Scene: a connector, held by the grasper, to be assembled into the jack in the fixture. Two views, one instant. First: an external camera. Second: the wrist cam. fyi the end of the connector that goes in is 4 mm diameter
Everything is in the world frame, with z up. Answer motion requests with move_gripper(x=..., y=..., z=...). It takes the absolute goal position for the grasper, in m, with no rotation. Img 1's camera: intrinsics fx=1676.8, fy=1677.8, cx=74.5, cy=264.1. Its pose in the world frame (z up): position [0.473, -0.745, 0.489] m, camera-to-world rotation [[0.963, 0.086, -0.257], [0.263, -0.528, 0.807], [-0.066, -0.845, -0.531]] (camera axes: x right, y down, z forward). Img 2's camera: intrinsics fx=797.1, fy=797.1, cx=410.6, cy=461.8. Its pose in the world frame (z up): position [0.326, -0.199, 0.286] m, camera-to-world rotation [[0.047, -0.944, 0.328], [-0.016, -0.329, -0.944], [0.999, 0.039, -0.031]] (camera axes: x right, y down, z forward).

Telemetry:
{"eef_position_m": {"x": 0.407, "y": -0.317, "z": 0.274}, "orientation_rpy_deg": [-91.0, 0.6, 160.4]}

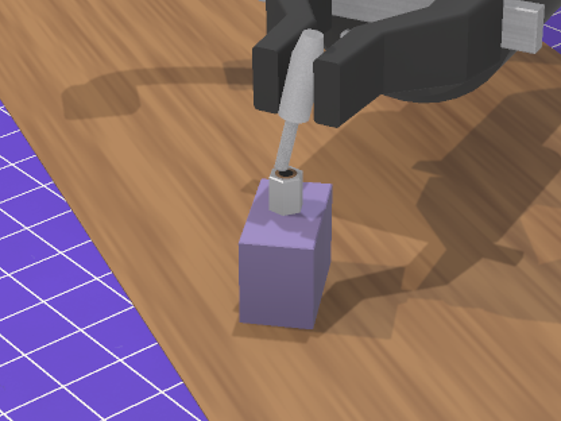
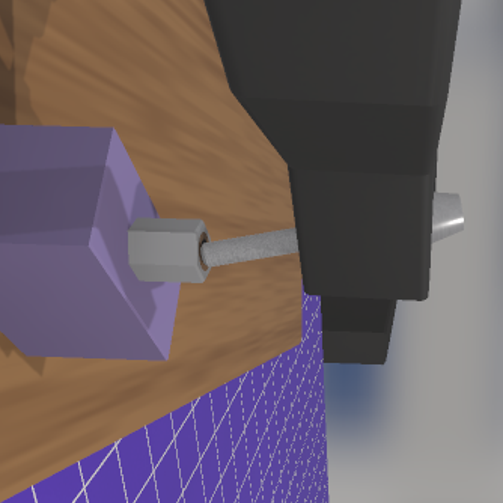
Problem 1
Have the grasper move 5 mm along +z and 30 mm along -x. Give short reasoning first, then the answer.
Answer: Now at {"x": 0.407, "y": -0.317, "z": 0.274}
Move by {"x": -0.030, "y": 0.000, "z": 0.005}
x: 0.407 - 0.030 = 0.377
y: -0.317 + 0.000 = -0.317
z: 0.274 + 0.005 = 0.279
So: move_gripper(x=0.377, y=-0.317, z=0.279)
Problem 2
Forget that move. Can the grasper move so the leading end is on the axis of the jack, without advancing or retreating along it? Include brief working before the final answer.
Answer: Now at {"x": 0.407, "y": -0.317, "z": 0.274}
Move by {"x": 0.002, "y": -0.002, "z": 0.000}
x: 0.407 + 0.002 = 0.409
y: -0.317 - 0.002 = -0.319
z: 0.274 + 0.000 = 0.274
So: move_gripper(x=0.409, y=-0.319, z=0.274)
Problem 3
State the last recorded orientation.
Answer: [-91.0, 0.6, 160.4]
